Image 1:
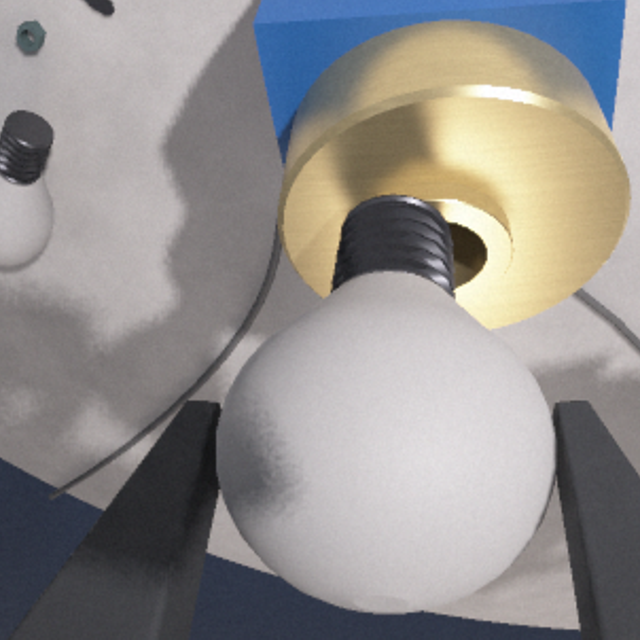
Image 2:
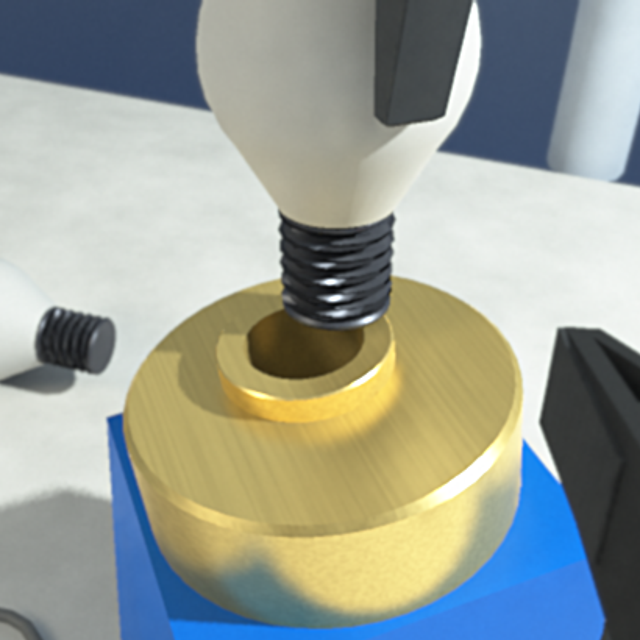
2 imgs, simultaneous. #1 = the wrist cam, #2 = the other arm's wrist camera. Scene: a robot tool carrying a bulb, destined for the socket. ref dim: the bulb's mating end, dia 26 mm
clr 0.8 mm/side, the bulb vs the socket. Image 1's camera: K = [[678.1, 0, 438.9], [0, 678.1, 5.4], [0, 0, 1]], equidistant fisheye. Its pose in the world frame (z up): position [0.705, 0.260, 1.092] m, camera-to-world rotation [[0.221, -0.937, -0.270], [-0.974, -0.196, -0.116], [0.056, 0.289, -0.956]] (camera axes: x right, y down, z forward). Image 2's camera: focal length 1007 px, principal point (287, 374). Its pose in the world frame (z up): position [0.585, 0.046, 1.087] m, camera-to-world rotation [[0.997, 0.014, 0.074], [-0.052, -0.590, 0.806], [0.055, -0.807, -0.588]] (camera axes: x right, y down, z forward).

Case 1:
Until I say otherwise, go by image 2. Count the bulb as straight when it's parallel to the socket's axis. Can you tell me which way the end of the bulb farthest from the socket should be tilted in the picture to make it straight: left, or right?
Left

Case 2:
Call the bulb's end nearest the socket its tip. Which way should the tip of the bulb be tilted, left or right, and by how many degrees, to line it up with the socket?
Right, 6 degrees

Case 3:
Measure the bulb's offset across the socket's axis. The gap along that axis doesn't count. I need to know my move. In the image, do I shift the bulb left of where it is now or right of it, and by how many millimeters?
Left of it, 8.5 mm

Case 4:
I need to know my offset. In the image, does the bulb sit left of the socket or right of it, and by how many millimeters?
Right of it, 8.5 mm

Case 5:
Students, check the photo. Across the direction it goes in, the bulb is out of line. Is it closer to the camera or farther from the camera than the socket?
Farther

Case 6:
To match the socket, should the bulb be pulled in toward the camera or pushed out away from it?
Pulled in

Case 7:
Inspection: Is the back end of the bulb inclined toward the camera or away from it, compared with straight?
The back end is inclined 4° away from the camera.
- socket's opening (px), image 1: (431, 259)
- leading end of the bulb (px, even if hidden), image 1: (396, 235)
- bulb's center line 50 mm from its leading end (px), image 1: (387, 414)
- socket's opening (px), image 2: (303, 340)
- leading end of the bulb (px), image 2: (336, 303)
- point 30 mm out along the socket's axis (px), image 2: (287, 225)
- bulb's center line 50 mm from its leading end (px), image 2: (337, 92)
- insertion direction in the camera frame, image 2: [0.12, 0.77, 0.63]
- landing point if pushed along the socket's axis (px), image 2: (336, 308)
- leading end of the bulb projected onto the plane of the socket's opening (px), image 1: (395, 230)

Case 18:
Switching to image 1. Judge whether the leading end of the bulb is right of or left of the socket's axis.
left

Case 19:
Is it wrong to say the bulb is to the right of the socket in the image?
Yes

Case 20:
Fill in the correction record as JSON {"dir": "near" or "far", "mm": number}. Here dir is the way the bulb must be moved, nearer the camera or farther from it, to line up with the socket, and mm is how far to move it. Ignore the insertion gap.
{"dir": "far", "mm": 10.8}
